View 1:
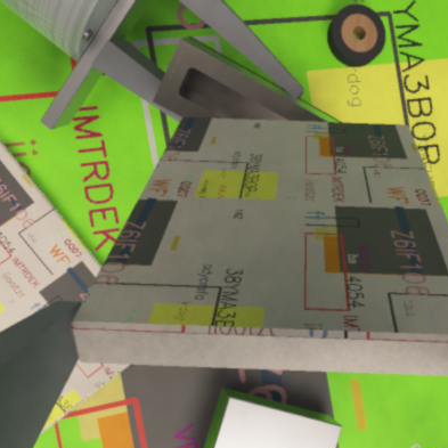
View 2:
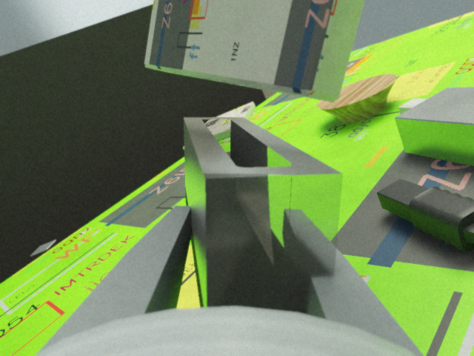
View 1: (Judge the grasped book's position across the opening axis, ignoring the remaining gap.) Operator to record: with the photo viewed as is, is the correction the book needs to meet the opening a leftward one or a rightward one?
Leftward

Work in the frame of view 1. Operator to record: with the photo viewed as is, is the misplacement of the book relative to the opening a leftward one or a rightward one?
Rightward

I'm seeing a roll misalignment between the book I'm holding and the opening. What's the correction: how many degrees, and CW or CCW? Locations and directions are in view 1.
27° CW

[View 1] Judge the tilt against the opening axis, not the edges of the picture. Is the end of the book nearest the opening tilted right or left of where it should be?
right

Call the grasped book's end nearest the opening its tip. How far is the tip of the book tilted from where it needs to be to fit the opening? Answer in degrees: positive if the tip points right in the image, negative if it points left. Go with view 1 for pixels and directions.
+5°

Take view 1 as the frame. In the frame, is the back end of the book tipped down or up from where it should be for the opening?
down

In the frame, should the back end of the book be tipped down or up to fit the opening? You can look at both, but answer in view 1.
up

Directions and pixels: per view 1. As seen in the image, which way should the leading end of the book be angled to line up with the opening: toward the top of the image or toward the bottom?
bottom

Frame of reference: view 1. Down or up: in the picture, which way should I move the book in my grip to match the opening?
down

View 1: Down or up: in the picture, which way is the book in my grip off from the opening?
up

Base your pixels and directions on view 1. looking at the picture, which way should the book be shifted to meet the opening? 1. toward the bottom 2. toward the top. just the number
1
